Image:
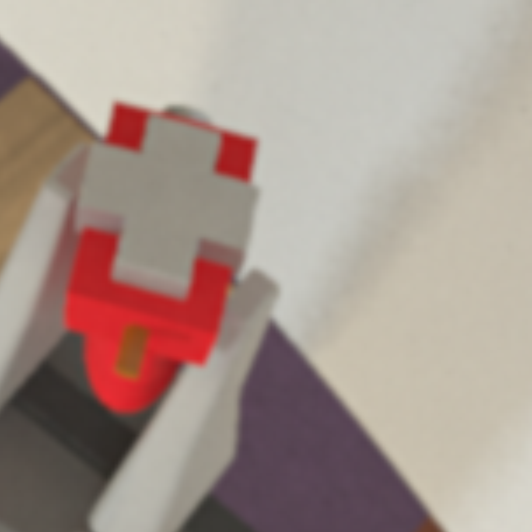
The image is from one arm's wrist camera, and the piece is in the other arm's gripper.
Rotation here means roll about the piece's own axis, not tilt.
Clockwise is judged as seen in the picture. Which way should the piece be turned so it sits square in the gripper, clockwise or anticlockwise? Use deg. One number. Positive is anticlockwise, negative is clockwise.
-22.6
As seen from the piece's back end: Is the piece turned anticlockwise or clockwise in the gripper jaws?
Clockwise
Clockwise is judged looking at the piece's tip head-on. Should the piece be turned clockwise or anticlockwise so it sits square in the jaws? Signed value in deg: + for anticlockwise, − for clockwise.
-22.6
